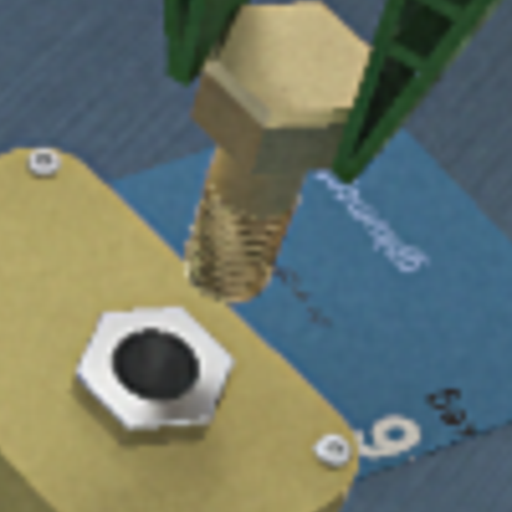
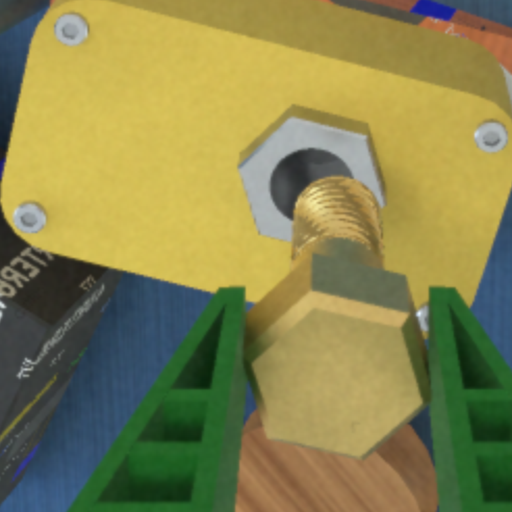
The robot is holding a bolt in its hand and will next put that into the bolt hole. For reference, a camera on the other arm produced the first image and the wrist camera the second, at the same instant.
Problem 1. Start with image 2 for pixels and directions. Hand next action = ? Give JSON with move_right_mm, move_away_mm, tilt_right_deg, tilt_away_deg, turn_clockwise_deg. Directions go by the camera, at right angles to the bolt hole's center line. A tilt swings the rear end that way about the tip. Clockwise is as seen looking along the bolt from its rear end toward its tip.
{"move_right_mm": -3.8, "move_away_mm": 5.9, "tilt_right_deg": -1, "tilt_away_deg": 1, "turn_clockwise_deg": 0}
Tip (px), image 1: (225,270)
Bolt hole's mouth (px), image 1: (155,364)
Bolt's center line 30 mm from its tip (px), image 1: (277,113)
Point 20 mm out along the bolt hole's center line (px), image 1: (176,275)
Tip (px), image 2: (337,214)
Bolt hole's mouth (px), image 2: (312,187)
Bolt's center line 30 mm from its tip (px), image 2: (337,335)
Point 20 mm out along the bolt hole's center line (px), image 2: (305,254)
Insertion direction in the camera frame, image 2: [0.03, -0.29, 0.96]
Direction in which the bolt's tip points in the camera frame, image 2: [0.00, -0.28, 0.96]
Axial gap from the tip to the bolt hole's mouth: 19.0 mm
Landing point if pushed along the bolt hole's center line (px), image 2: (340,153)
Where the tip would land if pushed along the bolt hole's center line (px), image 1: (202,355)
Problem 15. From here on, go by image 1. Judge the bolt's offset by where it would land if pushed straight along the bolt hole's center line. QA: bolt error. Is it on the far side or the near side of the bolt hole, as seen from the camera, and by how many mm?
Far side, 3.5 mm
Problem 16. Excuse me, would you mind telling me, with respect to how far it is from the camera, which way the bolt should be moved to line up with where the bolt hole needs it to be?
Nearer the camera
